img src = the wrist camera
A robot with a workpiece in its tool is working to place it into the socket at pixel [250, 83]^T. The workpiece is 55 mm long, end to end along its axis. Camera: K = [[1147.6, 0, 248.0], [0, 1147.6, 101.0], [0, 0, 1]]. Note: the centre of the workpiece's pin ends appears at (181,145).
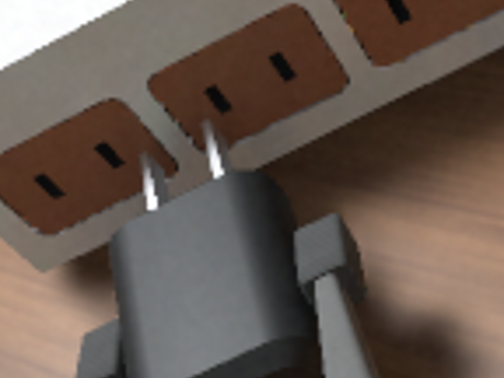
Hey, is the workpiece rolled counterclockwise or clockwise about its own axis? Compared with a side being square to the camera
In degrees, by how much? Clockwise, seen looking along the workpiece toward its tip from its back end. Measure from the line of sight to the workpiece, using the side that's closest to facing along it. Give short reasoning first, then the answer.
Across its tip, its midline runs from (147,162) to (216,127)
Square to the camera, that would run from (142,153) to (220,136)
So it's rolled about 21° counterclockwise
So: 21° counterclockwise

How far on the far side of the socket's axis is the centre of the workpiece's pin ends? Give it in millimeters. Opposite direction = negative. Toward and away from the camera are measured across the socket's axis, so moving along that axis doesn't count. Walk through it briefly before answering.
Tip at (181,145), socket at (250,83)
Gap along the axis ≈ 1.3 mm
Pushed straight in, it lands at (180,140)
Its miss has a component of 37.3 px to the far side
Scale that way ≈ 4.01 px/mm
Offset = 37.3 / 4.01 = 9.3 mm
So: +9.3

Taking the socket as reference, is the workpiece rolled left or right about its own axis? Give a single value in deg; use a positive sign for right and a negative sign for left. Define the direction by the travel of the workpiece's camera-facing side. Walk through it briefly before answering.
Across its tip, its midline runs from (147,162) to (216,127)
Matched to the socket, that would run from (147,162) to (216,127)
So it's rolled about 0°
So: 0
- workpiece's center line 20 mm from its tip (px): (200,230)
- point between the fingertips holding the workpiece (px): (218,291)
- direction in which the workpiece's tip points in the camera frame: [-0.20, -0.68, 0.71]
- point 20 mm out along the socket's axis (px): (275,166)
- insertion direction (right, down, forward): [-0.20, -0.68, 0.71]
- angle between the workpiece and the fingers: 22°
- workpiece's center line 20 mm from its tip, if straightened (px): (200,230)
